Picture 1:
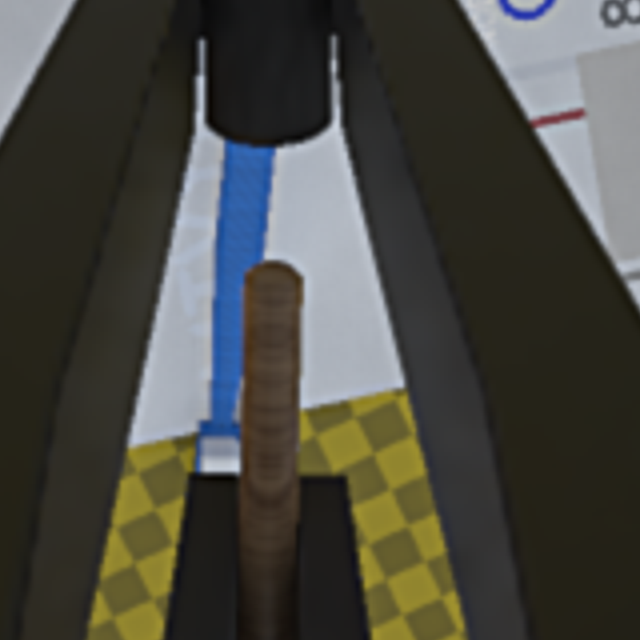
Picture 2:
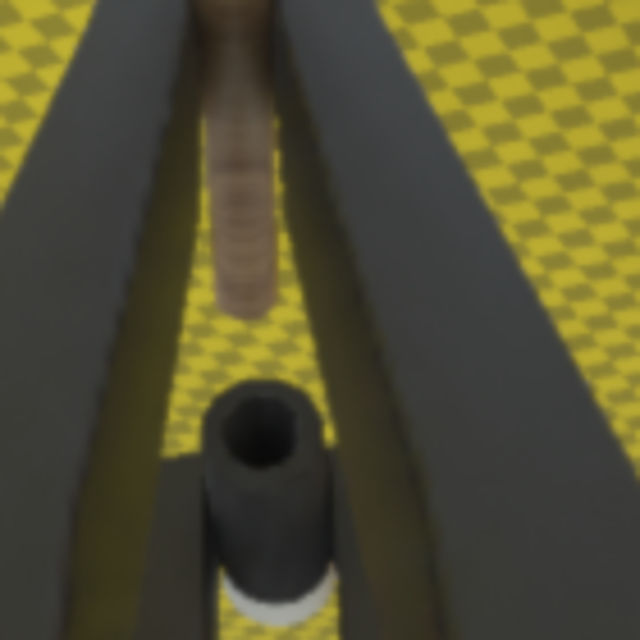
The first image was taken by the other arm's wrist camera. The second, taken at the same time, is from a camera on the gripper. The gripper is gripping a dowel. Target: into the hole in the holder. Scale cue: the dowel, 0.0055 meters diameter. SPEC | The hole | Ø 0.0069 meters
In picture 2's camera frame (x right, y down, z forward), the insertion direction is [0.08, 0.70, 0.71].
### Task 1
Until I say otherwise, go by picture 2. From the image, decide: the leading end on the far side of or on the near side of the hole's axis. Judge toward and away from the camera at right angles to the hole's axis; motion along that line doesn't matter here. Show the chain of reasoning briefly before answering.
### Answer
Picture 2: leading end at [246, 297], hole at [261, 431]
Picture 1: leading end at [273, 271], hole at [269, 122]
Let g be the gap along the axis, d the offset away from picture 2's camera, and s the offset to the right in picture 2
s ≈ 0.2 mm
In picture 2 it looks 10.9 mm out along the axis: 0.47 g + 0.88 d = 10.9
In picture 1 it looks 13.2 mm out along the axis: 0.92 g - 0.4 d - 0.03 s = 13.2
Solving: g = 16.0 mm, d = 3.8 mm
Answer: far side

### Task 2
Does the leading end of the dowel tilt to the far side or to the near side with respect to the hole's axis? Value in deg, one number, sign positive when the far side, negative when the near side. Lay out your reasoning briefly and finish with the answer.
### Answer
Leading end at [246, 297]
30 mm back along its center line: [236, 68]
If it were straight, that would be at [219, 79]
The difference has a component of 8.2 px to the far side
At about 10.82 px/mm, that's 8.2 / 10.82 = 0.8 mm
Its rear end leans asin(0.8 / 30) = 2° that way, so its leading end points to the near side
Answer: -2

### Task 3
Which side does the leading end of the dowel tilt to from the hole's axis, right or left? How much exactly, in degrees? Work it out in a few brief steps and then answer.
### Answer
Leading end at [246, 297]
30 mm back along its center line: [236, 68]
If it were straight, that would be at [219, 79]
The difference has a component of 18.5 px right
At about 13.6 px/mm, that's 18.5 / 13.6 = 1.4 mm
Its rear end leans asin(1.4 / 30) = 3° that way, so its leading end points left
Answer: left, 3°
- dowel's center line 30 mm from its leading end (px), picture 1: [266, 559]
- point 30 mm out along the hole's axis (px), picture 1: [276, 434]
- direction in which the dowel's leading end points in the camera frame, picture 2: [0.04, 0.73, 0.69]
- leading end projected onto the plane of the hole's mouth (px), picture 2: [258, 392]
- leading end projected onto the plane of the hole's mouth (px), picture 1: [269, 105]
